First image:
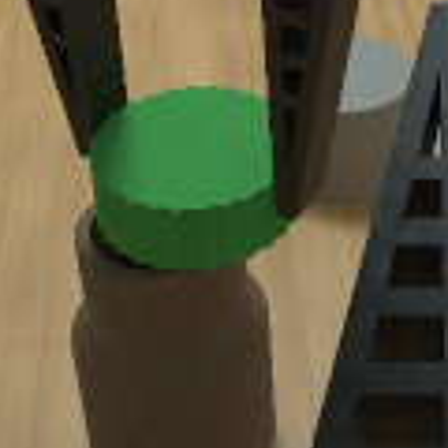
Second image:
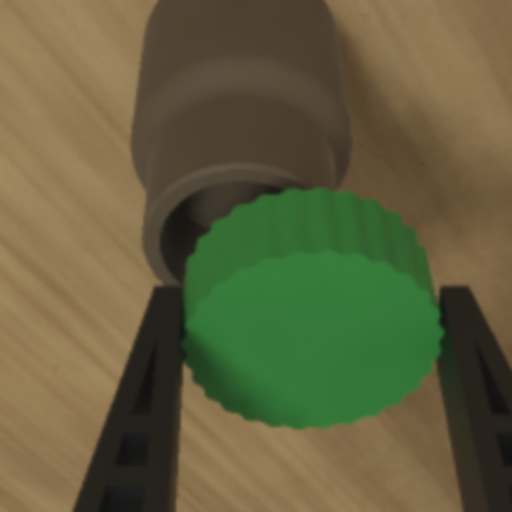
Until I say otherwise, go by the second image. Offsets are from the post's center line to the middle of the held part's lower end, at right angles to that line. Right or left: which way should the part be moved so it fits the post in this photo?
left

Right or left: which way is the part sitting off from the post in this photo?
right

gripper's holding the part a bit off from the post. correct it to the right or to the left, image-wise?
to the left
